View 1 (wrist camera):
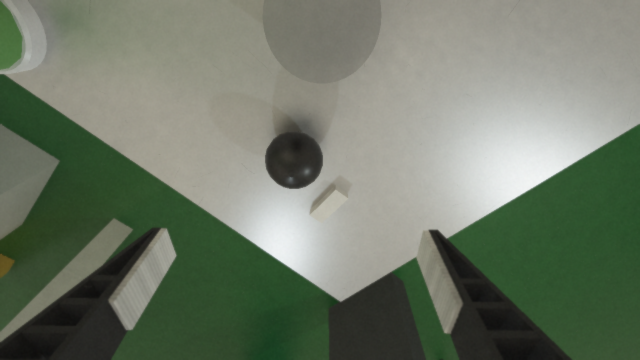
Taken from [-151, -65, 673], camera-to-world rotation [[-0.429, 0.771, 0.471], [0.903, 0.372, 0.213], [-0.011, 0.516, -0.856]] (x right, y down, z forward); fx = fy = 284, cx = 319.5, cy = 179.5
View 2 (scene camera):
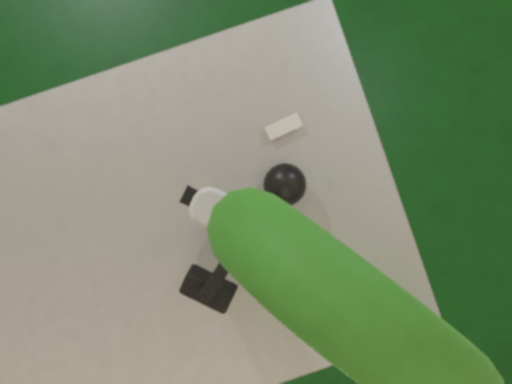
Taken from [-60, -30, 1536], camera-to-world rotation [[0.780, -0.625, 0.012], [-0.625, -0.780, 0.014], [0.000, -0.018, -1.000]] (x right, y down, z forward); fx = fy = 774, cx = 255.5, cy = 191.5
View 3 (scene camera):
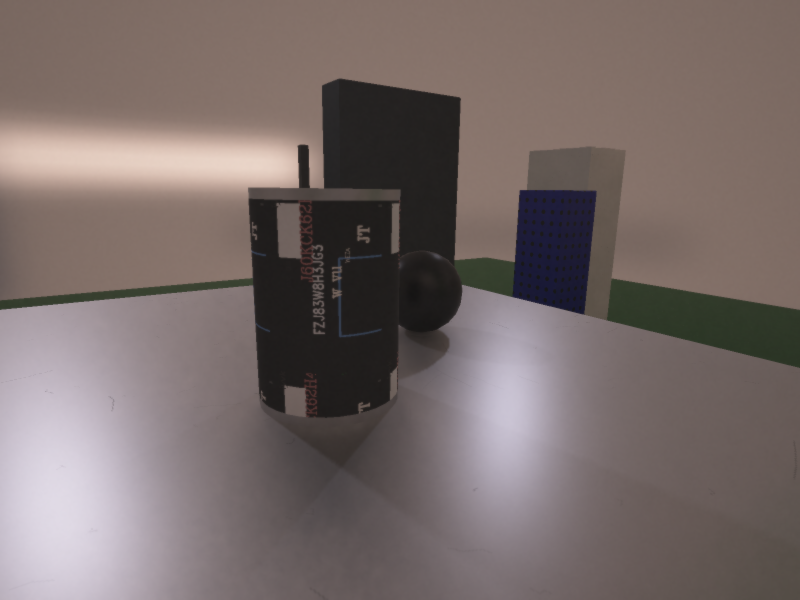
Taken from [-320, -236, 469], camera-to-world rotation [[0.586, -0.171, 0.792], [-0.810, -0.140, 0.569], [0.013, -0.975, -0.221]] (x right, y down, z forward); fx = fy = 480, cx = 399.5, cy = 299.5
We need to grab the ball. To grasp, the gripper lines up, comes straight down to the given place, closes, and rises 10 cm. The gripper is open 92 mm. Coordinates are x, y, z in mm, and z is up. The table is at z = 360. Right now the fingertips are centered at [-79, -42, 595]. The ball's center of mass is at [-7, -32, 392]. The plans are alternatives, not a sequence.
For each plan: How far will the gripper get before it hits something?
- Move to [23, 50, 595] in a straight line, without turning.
All the way
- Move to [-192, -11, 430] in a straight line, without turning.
About 154 mm
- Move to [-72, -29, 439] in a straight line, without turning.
All the way
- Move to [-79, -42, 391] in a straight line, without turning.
About 199 mm
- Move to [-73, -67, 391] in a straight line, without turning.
About 200 mm
